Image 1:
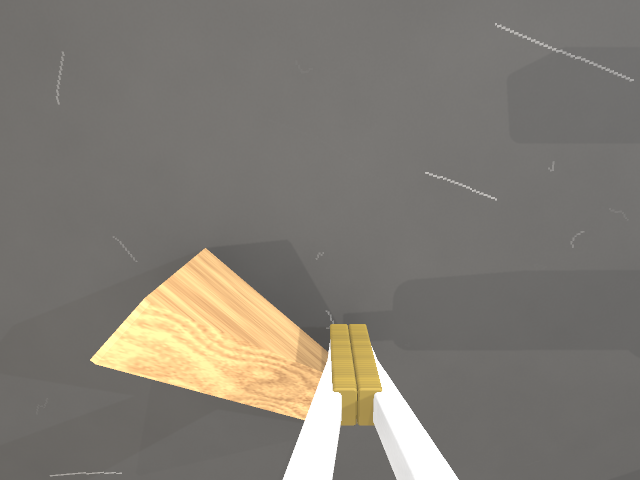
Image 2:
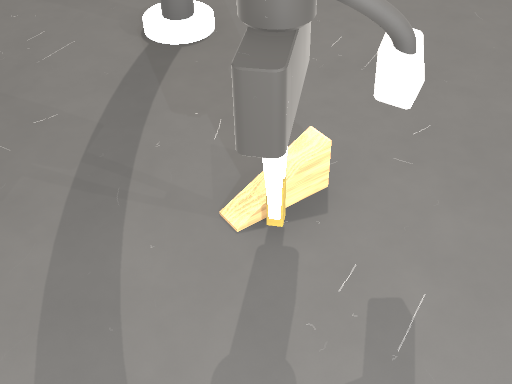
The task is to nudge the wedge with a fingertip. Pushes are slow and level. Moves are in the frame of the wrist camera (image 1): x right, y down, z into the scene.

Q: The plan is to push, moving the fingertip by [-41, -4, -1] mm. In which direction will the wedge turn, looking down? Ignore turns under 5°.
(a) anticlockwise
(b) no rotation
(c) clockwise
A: c

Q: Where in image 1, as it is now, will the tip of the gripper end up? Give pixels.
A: [246, 329]

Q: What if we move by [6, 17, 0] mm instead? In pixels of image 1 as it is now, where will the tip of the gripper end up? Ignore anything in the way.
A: [361, 379]

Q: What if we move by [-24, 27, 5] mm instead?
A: [289, 399]
